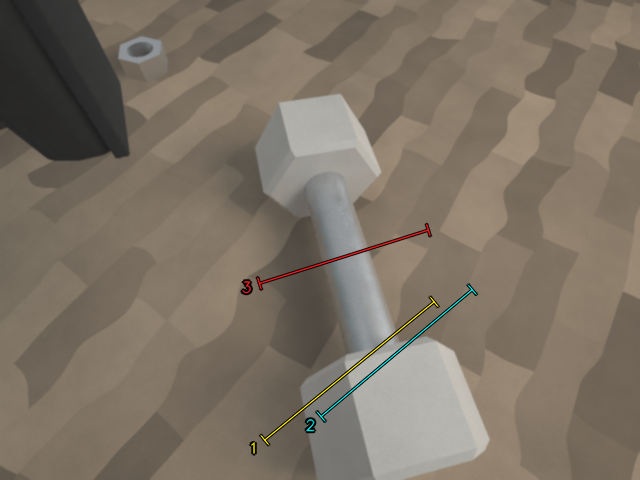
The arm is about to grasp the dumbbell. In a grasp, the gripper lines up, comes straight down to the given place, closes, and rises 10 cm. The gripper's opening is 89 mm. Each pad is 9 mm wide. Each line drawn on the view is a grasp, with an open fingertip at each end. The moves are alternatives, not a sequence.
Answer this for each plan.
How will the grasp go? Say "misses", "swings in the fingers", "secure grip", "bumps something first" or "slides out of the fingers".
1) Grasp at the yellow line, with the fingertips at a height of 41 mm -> slides out of the fingers
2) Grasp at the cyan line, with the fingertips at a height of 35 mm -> bumps something first
